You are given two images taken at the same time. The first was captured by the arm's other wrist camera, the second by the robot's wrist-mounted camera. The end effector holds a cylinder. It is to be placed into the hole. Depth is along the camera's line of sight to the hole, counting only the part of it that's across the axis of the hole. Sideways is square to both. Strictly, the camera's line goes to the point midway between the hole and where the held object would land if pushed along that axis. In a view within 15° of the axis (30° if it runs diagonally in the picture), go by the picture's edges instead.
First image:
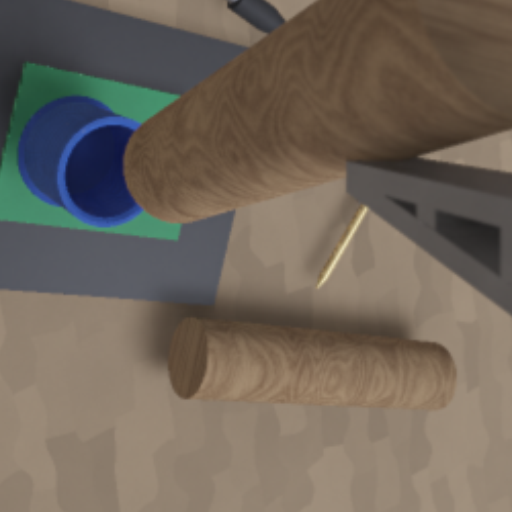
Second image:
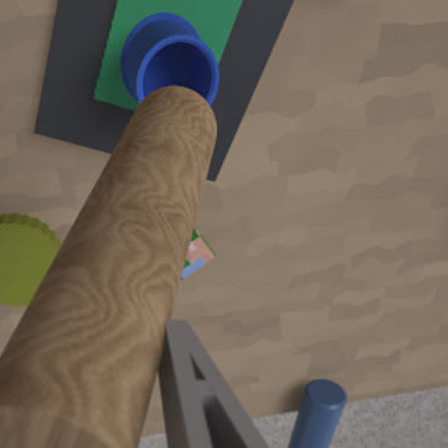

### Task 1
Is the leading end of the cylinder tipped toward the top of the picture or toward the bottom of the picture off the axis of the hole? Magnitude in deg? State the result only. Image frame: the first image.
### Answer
15 deg down

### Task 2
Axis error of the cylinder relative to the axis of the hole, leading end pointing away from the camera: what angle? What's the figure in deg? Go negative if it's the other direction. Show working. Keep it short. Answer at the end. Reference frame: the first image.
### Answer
Leading end at [178, 166]
50 mm back along its center line: [265, 124]
If it were straight, that would be at [297, 219]
The difference has a component of 58.4 px nearer to the camera
At about 4.49 px/mm, that's 58.4 / 4.49 = 13.0 mm
Its back end leans asin(13.0 / 50) = 15° that way, so its leading end points further from the camera
Answer: 15

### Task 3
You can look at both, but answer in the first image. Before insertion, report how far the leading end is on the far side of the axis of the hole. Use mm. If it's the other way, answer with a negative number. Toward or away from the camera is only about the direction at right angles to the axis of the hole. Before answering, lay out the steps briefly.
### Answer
The first image: leading end at [178, 166], hole at [111, 172]
The second image: leading end at [173, 131], hole at [177, 83]
Let g be the gap along the axis, d the offset away from the first image's camera, and s the offset downward in the first image
s ≈ -8.7 mm
In the first image it looks 13.0 mm out along the axis: 0.42 g + 0.91 d + 0.04 s = 13.0
In the second image it looks -9.3 mm across the axis (right is positive): 0.97 d + 0.26 s = -9.3
Solving: g = 47.5 mm, d = -7.3 mm
Answer: -7.3
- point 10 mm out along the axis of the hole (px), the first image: [125, 179]
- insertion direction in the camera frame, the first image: [-0.51, -0.07, 0.86]
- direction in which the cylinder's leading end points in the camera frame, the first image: [-0.39, 0.28, 0.88]
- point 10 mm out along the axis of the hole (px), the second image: [183, 91]
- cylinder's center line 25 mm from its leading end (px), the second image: [158, 170]
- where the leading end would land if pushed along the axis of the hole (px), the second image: [148, 89]
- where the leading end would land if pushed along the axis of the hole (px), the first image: [104, 134]

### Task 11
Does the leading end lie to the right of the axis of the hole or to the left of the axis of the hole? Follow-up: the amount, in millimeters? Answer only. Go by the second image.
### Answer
11.2 mm left

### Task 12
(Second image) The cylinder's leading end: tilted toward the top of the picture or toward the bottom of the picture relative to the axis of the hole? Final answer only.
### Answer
up

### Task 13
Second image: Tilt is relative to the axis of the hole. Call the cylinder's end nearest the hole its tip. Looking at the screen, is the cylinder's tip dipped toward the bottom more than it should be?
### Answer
No
